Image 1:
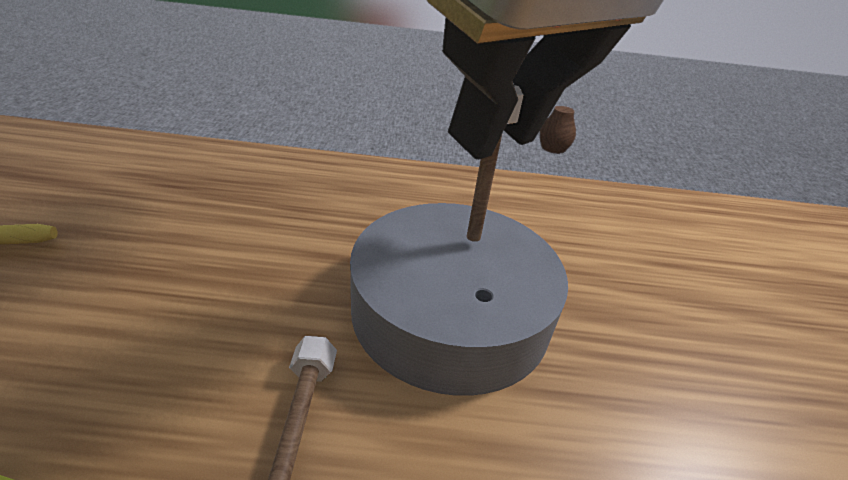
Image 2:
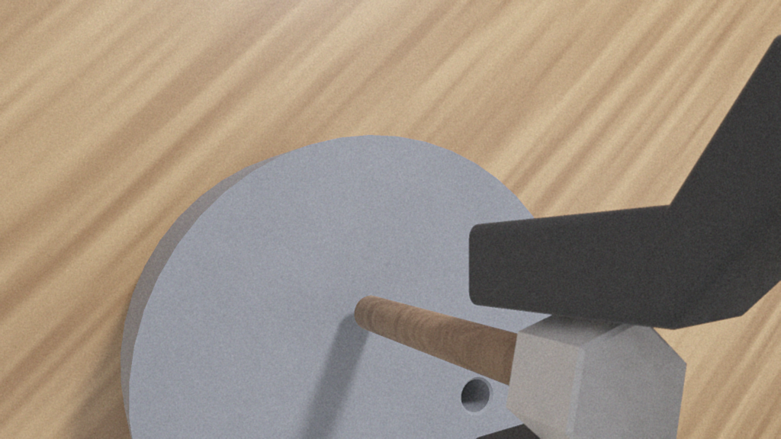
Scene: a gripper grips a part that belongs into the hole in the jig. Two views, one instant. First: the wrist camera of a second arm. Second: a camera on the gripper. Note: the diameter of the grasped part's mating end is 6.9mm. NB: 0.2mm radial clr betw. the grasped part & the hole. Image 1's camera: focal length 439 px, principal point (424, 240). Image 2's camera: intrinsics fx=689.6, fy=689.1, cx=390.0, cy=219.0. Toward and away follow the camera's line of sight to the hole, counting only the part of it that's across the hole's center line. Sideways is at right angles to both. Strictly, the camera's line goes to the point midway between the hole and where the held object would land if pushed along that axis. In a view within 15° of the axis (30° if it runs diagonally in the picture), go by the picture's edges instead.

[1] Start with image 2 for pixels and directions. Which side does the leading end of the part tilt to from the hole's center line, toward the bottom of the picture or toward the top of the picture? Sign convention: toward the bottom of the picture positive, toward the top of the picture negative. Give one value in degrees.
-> 0.0
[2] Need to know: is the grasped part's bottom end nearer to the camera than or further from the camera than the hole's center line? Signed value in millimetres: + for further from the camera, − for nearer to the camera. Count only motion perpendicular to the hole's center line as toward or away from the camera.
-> -33.3
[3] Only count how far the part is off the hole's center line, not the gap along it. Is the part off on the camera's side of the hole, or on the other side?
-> the camera's side
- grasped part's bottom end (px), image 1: (473, 237)
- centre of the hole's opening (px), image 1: (483, 294)
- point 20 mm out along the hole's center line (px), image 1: (492, 258)
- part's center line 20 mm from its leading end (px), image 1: (480, 201)
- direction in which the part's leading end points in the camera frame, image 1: [-0.09, 0.80, 0.60]
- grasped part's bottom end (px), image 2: (370, 312)
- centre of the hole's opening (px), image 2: (476, 396)
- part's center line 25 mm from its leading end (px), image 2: (428, 331)
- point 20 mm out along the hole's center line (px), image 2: (530, 420)
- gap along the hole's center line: 4.9 mm
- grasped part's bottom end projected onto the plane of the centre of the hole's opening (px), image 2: (361, 309)
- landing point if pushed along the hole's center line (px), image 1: (472, 245)
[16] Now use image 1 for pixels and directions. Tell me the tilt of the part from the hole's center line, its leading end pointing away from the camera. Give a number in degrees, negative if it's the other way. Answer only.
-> 0.0
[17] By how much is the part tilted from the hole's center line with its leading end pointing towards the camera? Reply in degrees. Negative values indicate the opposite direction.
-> 0.0
